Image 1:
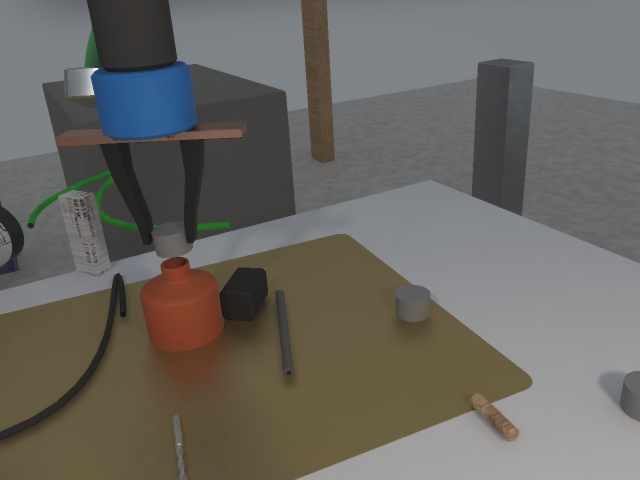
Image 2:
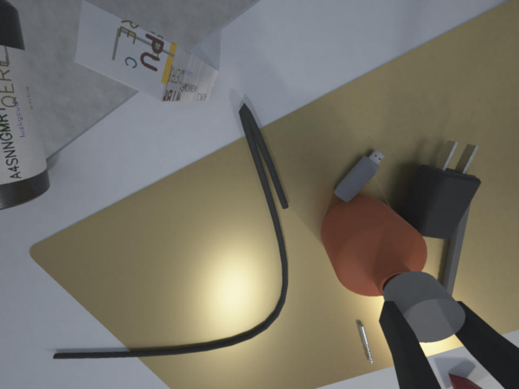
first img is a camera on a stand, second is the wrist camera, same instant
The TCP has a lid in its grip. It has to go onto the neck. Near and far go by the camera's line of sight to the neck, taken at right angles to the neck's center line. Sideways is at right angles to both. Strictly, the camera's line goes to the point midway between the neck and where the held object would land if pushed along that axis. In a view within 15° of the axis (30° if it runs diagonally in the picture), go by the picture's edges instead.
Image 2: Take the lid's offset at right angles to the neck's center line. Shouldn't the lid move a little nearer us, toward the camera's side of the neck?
No

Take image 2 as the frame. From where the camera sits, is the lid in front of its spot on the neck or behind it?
in front

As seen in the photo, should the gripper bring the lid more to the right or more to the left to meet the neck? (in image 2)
It should bring it more to the left.

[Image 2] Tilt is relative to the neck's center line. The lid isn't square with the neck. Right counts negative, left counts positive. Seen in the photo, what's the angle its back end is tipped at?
2°

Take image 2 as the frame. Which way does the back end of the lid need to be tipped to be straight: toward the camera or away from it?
The back end needs to be tipped away from the camera.
